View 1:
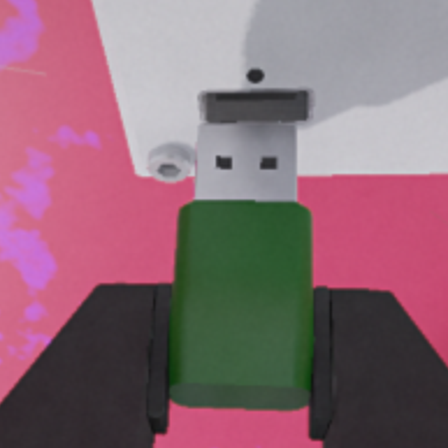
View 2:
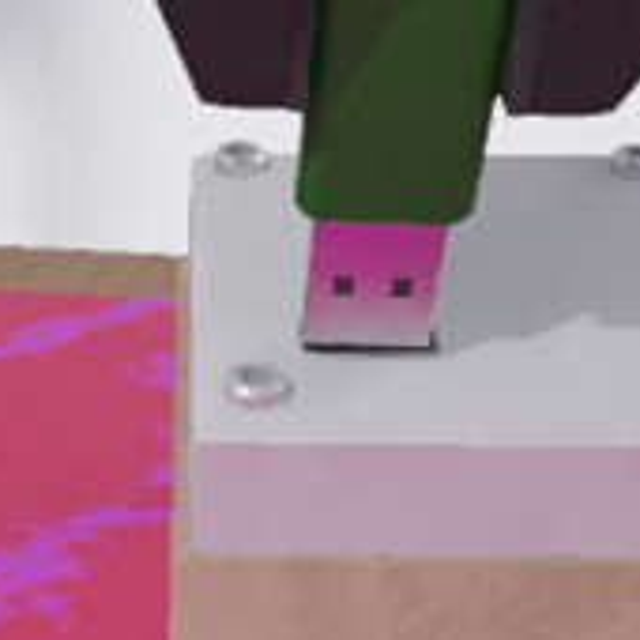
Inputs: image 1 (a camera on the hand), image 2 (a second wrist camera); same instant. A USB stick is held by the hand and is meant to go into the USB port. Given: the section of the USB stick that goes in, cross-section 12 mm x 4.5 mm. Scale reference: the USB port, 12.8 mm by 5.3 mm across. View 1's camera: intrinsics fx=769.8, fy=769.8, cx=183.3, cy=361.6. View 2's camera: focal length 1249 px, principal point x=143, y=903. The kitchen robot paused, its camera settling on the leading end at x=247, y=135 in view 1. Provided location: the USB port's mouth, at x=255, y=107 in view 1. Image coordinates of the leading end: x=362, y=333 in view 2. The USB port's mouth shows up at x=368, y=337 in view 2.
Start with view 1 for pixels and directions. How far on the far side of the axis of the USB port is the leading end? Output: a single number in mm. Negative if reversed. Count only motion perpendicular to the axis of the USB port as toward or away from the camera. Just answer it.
2.9
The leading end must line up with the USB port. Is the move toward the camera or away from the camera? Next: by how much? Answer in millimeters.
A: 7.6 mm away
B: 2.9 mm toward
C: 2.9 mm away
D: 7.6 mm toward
B
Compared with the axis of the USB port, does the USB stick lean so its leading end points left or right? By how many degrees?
0°
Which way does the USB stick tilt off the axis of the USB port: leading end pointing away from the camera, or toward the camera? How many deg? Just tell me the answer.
0°
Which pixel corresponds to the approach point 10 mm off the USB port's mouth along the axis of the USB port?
x=254, y=176
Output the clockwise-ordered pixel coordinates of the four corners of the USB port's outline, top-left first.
x=201, y=93, x=310, y=90, x=308, y=120, x=204, y=122
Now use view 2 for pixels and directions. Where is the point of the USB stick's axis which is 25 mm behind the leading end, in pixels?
x=407, y=31
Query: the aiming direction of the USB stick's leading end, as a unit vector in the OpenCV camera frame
[0.00, 0.59, 0.81]
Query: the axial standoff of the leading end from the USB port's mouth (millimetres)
2.0 mm
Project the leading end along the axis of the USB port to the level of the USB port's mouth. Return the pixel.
x=359, y=352
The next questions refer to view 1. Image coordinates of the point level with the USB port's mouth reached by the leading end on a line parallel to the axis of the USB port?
x=247, y=122
